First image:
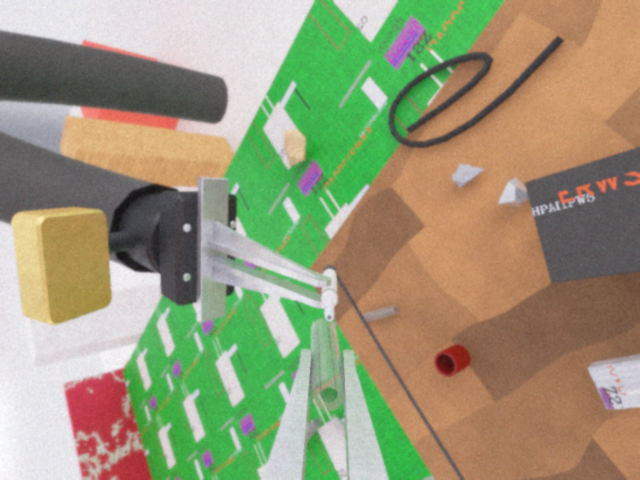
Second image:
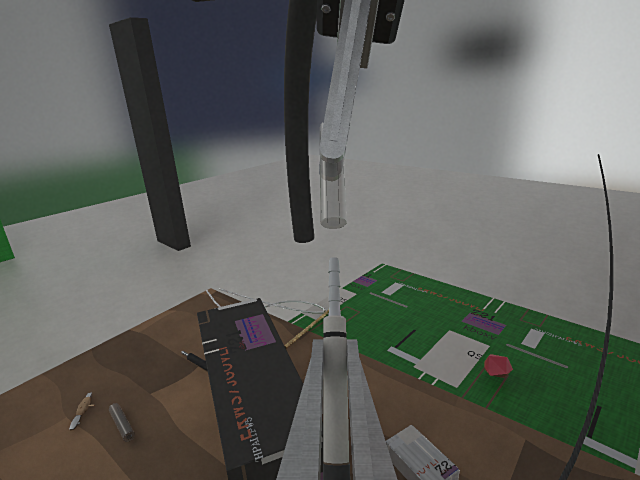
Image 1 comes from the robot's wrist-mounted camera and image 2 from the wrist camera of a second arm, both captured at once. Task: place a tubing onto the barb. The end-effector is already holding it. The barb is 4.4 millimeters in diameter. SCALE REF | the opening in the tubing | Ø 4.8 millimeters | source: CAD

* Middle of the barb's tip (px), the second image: (334, 258)
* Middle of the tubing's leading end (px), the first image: (323, 329)
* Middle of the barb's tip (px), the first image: (329, 317)
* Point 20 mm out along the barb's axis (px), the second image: (333, 210)
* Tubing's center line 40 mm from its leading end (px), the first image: (327, 384)
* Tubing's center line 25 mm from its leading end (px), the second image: (332, 168)
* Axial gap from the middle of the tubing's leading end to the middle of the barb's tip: 13.3 mm
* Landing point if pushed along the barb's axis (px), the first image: (323, 317)
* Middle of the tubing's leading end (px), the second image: (333, 223)
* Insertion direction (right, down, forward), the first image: [0.03, -0.19, 0.98]
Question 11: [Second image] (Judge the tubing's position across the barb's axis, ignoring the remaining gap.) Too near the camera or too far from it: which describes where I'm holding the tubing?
Too near the camera.
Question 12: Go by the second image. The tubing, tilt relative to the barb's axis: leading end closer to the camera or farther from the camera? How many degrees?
Closer, 3°
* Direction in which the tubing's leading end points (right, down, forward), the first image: [-0.03, -0.18, 0.98]
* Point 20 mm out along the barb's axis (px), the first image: (329, 337)
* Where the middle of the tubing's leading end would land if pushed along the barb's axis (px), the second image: (333, 256)
